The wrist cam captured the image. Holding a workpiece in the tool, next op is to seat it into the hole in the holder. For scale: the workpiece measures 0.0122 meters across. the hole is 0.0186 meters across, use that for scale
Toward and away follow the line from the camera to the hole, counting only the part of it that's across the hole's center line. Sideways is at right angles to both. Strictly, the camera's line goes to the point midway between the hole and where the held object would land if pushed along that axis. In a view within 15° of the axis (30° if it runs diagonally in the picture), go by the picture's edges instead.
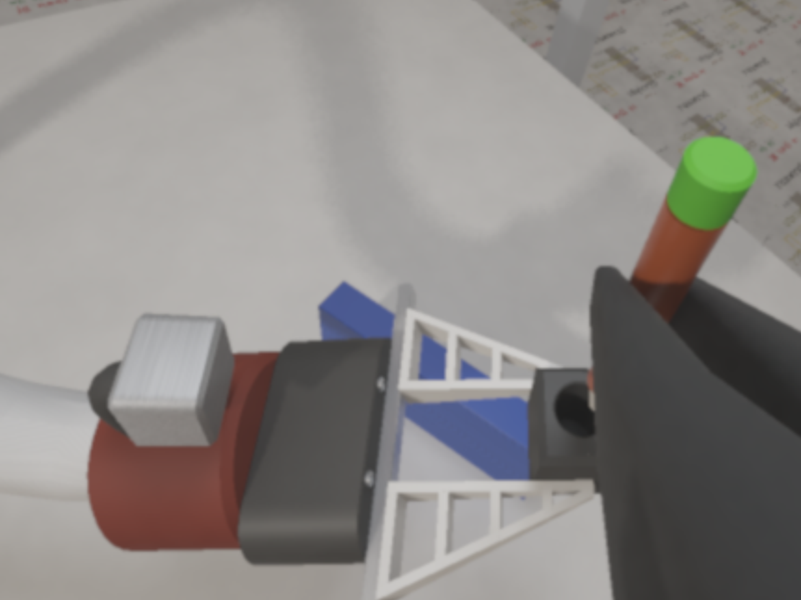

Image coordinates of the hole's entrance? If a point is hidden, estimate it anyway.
(581, 408)
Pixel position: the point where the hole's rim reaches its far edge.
(592, 385)
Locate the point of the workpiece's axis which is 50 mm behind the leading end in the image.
(625, 347)
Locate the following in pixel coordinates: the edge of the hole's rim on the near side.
(570, 432)
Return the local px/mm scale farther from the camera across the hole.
2.8
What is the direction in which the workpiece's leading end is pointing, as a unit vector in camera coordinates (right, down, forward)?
[-0.06, 0.60, 0.80]
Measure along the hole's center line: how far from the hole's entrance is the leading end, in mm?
7.2 mm
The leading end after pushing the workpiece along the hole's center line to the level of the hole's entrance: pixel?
(588, 419)
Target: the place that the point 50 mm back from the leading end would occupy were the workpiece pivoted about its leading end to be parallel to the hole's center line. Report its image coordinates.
(624, 346)
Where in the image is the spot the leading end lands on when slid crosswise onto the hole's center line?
(585, 401)
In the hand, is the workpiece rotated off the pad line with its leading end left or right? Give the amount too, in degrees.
right, 4°
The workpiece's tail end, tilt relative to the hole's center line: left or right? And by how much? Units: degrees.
0°
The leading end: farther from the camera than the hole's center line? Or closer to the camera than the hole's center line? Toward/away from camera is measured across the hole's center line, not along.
closer
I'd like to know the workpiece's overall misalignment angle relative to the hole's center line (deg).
0°
